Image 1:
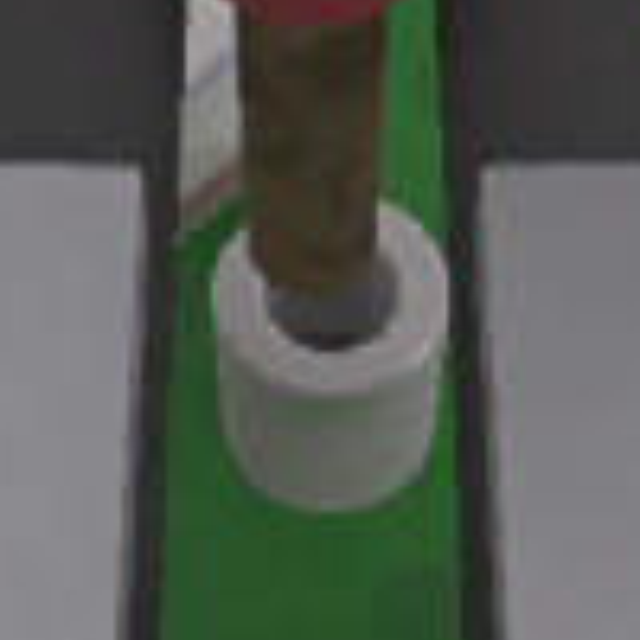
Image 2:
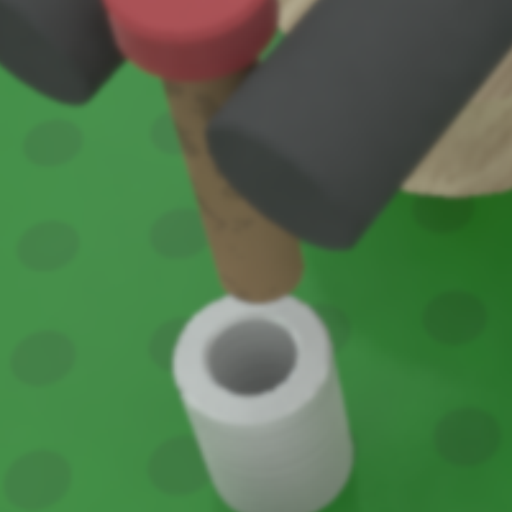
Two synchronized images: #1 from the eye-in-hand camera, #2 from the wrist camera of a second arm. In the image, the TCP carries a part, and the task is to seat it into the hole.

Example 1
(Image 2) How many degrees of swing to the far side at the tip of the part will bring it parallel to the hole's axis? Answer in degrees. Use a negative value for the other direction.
0

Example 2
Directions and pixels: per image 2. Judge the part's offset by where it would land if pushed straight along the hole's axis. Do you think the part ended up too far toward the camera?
No

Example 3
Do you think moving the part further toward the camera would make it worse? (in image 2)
No
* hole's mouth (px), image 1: (330, 289)
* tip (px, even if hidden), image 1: (311, 247)
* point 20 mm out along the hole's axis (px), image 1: (333, 135)
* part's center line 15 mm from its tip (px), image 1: (311, 121)
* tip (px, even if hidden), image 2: (263, 275)
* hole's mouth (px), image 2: (252, 354)
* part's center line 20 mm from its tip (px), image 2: (228, 137)
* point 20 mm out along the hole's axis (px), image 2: (217, 233)
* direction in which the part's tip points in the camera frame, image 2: [0.02, 0.52, 0.86]
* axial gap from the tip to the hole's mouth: 11.2 mm
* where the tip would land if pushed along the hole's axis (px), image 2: (279, 340)
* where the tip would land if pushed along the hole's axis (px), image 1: (311, 326)
